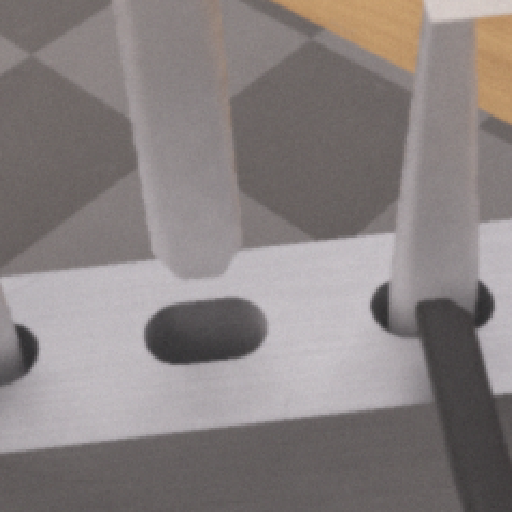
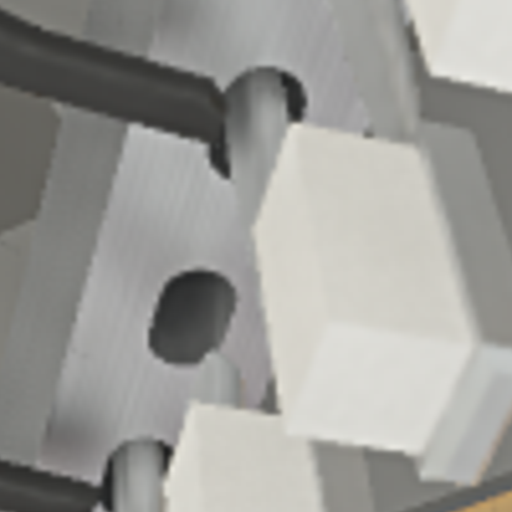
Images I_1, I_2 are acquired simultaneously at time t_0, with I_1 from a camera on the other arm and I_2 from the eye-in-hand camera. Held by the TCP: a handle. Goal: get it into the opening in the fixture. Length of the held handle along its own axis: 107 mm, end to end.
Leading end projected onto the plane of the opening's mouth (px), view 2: (205, 322)
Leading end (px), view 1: (200, 268)
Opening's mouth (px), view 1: (205, 330)
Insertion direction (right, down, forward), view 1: [0.06, 0.80, 0.60]
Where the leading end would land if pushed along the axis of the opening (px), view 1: (205, 318)
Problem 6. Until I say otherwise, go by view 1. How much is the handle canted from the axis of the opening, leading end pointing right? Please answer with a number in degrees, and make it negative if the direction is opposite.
+1
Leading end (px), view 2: (210, 371)
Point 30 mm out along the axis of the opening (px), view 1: (184, 132)
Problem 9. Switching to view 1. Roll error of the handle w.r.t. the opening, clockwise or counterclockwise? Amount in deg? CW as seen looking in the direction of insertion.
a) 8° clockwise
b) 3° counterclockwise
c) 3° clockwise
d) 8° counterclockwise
c
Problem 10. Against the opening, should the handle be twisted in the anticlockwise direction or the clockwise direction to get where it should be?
anticlockwise
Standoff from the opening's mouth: 8.4 mm
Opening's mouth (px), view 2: (191, 319)
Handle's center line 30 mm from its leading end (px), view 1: (173, 58)
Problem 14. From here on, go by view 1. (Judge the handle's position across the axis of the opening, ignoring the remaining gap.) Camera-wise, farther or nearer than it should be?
Farther
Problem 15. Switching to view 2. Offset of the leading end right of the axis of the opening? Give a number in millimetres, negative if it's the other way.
+1.5
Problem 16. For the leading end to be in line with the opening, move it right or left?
Left
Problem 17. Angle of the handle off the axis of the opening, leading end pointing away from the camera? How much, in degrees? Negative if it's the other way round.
+1
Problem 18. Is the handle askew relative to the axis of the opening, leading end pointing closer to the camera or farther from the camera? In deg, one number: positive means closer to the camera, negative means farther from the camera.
-1
